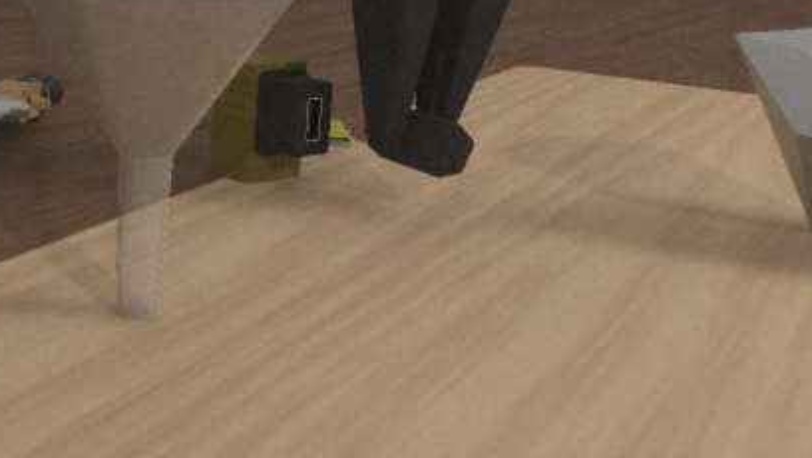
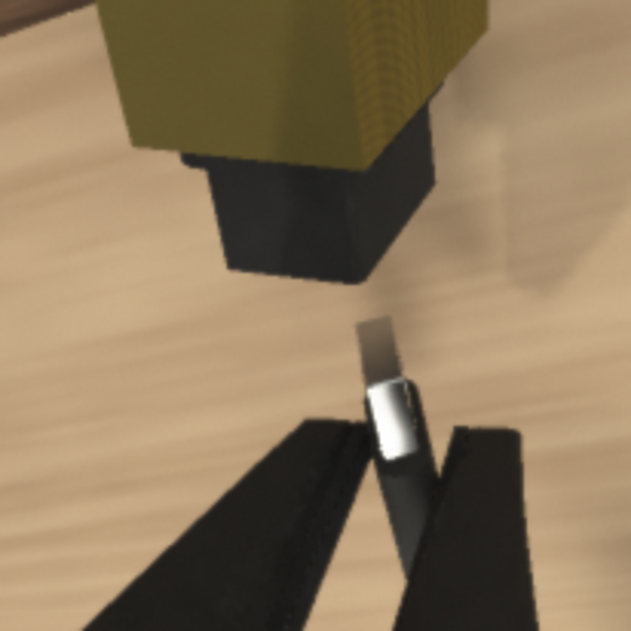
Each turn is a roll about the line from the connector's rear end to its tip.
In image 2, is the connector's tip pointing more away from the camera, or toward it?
Toward
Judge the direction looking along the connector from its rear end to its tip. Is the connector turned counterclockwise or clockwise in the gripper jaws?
Clockwise
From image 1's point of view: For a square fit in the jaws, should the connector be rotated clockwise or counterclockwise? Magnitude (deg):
Counterclockwise, 22°
